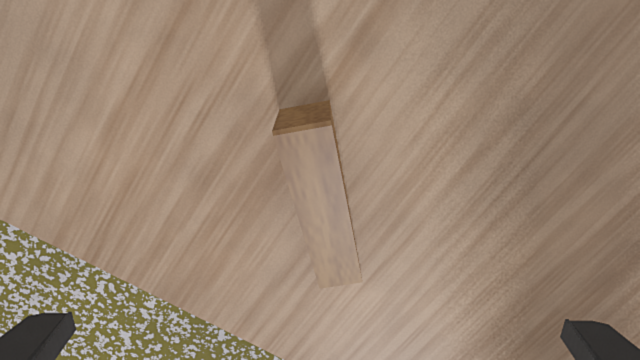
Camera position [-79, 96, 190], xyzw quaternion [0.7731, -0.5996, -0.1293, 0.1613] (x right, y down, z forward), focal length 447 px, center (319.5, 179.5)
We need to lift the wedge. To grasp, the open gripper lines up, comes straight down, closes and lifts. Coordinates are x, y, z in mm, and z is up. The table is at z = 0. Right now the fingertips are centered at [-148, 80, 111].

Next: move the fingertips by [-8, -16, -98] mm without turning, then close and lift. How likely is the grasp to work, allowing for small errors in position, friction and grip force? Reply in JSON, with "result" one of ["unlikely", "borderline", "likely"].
{"result": "likely"}
